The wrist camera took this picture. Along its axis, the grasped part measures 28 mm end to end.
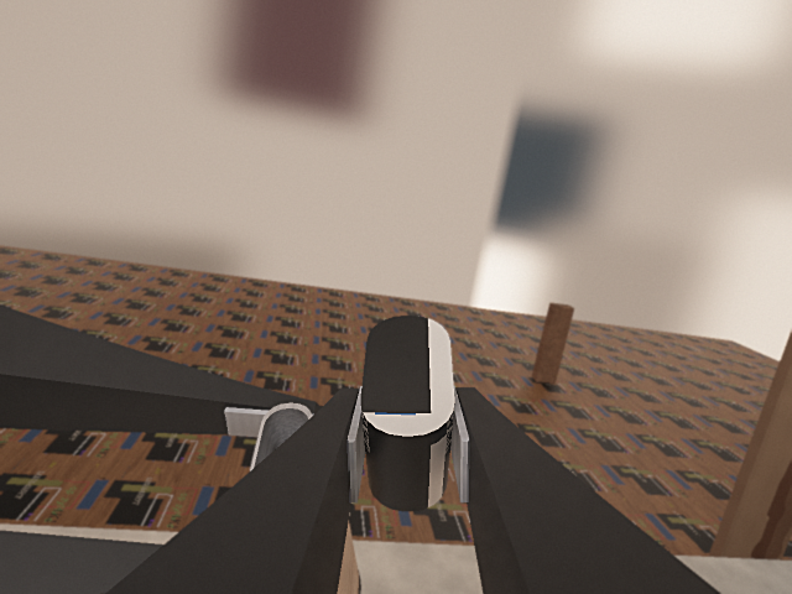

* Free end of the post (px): [281, 450]
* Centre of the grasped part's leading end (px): [408, 446]
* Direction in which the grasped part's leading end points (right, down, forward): [0.02, 0.77, 0.63]
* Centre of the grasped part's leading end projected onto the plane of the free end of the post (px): [408, 448]
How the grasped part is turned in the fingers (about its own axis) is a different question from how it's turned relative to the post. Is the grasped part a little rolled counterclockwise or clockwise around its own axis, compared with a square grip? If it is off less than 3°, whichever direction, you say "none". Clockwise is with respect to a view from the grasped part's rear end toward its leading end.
none
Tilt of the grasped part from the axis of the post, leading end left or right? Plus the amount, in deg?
1° left
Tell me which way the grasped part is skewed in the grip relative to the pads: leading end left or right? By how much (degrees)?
0°
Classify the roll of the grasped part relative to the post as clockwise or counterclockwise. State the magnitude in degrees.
1° clockwise
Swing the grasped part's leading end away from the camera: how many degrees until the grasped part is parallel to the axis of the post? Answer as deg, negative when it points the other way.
3
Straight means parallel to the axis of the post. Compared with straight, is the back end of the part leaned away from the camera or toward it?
Away from the camera
